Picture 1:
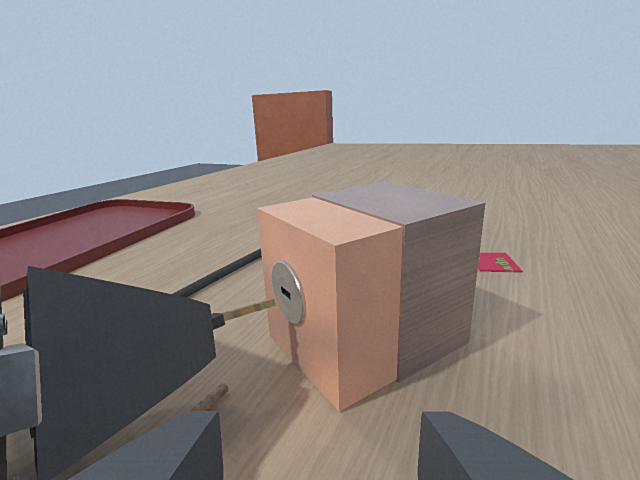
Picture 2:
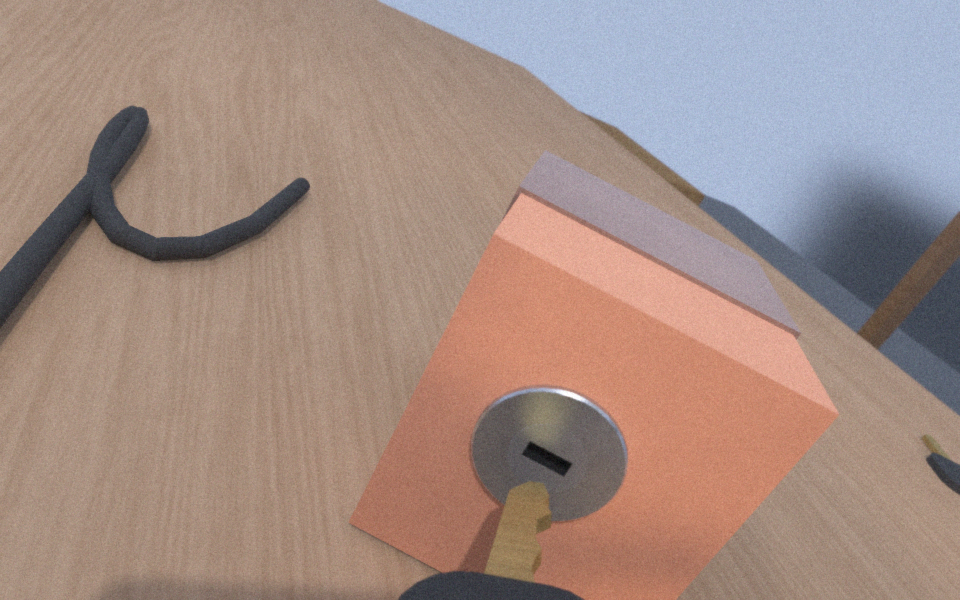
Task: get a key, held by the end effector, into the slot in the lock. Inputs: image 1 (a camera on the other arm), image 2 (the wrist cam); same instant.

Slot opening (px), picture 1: (285, 292)
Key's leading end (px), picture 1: (274, 302)
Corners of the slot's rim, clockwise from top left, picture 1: (280, 285), (290, 293), (290, 300), (281, 292)
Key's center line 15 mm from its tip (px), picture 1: (238, 312)
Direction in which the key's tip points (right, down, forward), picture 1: [0.86, -0.19, 0.47]
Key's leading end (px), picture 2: (536, 489)
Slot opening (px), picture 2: (547, 458)
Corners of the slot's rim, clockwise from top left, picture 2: (529, 440), (573, 463), (563, 476), (521, 454)
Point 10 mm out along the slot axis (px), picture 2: (540, 496)
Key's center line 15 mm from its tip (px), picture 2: (520, 552)
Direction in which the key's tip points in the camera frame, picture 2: [0.23, -0.33, 0.92]
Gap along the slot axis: 6 mm
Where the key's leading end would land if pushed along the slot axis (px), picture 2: (540, 468)
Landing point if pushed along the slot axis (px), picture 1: (286, 297)
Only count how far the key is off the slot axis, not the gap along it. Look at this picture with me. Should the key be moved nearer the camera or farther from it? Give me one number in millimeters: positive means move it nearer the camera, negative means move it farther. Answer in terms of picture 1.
+1 mm
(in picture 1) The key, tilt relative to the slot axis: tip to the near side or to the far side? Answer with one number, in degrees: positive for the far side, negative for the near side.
-1.1
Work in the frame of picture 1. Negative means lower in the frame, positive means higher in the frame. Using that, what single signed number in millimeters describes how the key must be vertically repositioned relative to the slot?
+2 mm
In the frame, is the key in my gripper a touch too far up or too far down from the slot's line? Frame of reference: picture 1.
down
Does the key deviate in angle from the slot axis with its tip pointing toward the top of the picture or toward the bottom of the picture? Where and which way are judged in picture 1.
Down
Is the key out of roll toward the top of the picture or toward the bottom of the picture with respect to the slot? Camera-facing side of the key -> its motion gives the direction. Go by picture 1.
Up
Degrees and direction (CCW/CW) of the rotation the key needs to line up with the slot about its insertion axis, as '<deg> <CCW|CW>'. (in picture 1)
25.3 CW
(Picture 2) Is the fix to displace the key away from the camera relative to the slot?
No
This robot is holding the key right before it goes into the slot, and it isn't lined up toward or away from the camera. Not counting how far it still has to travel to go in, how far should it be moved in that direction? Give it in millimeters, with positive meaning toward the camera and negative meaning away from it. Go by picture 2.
+2 mm
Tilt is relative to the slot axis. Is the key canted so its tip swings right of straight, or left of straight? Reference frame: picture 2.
Right
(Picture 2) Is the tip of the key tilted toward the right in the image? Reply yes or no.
yes
